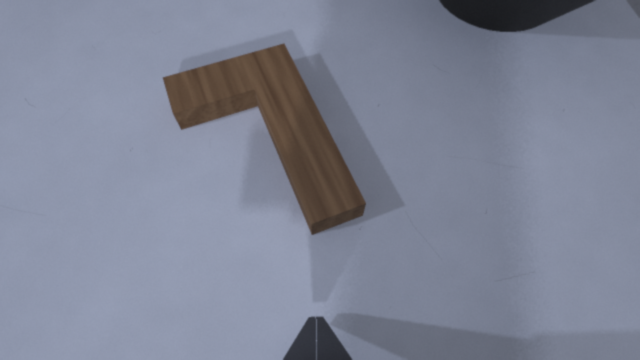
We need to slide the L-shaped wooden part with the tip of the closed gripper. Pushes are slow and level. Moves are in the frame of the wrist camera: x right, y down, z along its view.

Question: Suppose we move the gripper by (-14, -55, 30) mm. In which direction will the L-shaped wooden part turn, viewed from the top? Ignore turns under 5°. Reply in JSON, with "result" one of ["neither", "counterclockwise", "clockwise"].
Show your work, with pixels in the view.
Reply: The push goes from (316, 320) to (288, 186).
In the view, it goes mostly up.
The center of mass is at (271, 118).
The push's line passes through the center of mass.
Pushing up, through the center of mass, slides it with almost no turn.
Answer: {"result": "neither"}
